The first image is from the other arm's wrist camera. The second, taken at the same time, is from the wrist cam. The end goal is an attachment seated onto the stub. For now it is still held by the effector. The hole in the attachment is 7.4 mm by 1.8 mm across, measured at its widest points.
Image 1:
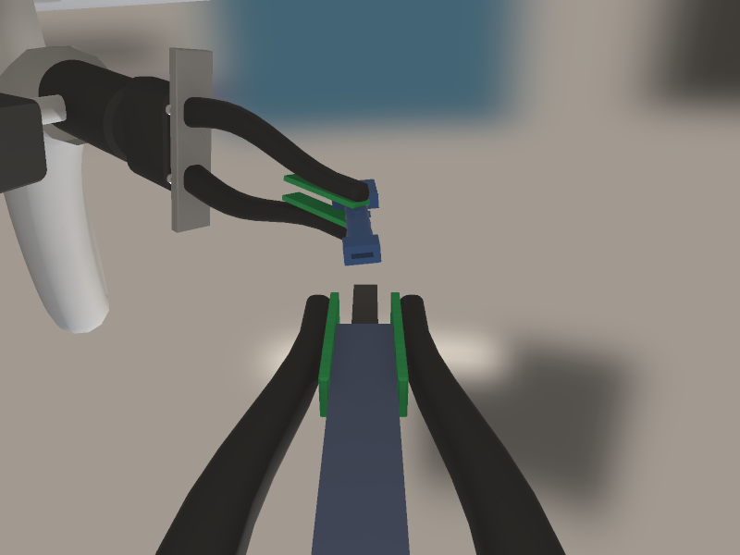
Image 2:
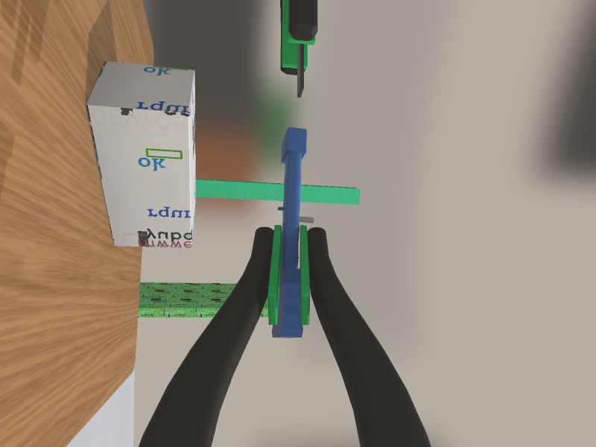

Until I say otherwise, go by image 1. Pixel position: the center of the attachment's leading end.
(362, 255)
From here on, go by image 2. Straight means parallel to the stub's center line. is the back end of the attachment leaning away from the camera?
no
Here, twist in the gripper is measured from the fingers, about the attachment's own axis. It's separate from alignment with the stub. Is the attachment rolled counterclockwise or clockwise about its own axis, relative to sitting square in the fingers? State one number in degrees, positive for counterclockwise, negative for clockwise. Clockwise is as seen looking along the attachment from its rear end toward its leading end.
-13
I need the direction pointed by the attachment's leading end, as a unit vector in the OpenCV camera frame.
[0.03, -0.96, 0.28]
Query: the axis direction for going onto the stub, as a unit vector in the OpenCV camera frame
[0.01, -0.98, 0.20]
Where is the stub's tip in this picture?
(300, 93)
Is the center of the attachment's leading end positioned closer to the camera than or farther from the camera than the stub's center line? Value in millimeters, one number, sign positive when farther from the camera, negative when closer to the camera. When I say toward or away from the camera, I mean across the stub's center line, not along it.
-1.5
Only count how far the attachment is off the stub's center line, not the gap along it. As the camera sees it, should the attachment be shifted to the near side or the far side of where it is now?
the far side
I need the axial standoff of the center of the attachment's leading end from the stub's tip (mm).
17.7
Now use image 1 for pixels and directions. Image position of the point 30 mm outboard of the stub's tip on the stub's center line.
(366, 248)
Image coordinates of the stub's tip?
(365, 286)
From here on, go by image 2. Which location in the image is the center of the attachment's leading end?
(294, 135)
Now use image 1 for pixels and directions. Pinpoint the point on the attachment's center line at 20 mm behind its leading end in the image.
(359, 232)
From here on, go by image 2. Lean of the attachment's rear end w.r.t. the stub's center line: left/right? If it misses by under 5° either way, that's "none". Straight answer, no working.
none
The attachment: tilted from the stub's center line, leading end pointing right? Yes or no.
yes
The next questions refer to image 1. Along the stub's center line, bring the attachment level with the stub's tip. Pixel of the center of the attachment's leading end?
(361, 278)
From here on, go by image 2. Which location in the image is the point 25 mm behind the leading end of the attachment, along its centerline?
(291, 200)
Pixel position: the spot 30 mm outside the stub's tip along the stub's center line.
(300, 169)
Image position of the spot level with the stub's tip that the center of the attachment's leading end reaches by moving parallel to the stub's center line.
(294, 91)
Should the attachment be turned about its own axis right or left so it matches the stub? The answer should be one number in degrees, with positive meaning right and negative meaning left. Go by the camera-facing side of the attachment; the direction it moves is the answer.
-4
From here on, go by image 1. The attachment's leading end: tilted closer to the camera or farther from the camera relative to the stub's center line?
farther
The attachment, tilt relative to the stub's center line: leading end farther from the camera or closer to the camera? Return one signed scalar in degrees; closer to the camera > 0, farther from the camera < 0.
-2
